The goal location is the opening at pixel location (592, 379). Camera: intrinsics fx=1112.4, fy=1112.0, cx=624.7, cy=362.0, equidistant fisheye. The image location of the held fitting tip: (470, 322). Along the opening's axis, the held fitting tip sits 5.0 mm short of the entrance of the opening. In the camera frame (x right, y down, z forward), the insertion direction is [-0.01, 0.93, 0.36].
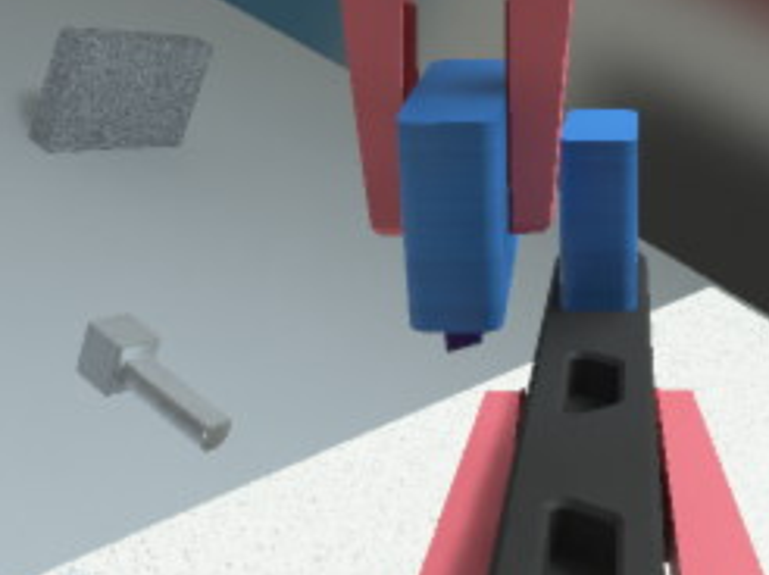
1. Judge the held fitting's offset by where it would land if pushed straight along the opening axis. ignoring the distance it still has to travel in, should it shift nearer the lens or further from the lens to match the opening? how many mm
nearer the lens, 11 mm
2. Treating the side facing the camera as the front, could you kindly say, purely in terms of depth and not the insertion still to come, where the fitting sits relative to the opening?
Behind it
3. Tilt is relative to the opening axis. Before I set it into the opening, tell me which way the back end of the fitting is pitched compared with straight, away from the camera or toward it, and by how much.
Toward the camera by 7°
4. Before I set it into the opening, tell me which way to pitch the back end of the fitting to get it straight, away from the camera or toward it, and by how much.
Away from the camera by 7°
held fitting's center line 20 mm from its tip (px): (464, 193)
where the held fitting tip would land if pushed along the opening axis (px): (471, 354)
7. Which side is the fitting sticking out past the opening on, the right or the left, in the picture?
left
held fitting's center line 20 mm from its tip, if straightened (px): (465, 188)
